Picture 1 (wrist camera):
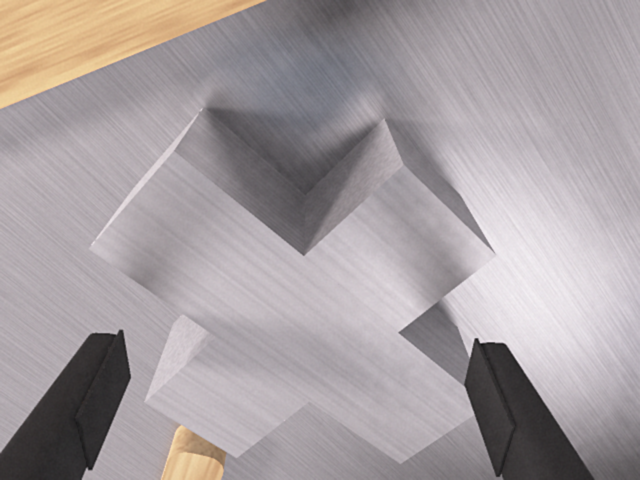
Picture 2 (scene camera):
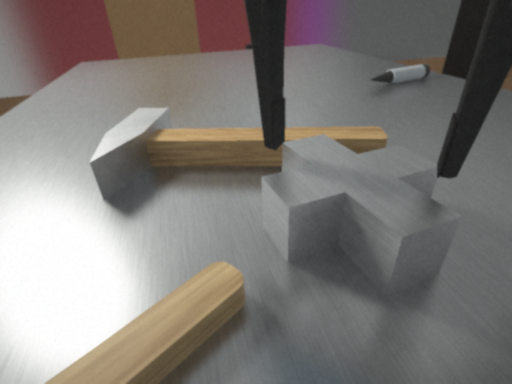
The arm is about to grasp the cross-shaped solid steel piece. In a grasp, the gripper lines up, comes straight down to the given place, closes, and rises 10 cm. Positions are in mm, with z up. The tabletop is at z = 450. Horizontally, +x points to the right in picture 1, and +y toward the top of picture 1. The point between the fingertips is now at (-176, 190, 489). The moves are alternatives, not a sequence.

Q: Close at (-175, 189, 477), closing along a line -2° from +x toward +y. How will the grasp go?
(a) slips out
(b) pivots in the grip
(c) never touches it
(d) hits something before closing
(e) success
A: e

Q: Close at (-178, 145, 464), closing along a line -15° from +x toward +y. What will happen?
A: A finger catches its edge, and pushes it aside.

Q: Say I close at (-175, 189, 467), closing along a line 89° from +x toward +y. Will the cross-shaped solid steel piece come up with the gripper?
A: Yes

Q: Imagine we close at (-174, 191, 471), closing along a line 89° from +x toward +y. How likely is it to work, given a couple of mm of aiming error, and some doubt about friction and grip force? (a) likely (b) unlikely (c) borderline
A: a

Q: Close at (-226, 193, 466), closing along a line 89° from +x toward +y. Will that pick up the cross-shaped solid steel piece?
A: No.

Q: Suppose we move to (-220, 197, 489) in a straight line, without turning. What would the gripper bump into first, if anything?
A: Nothing
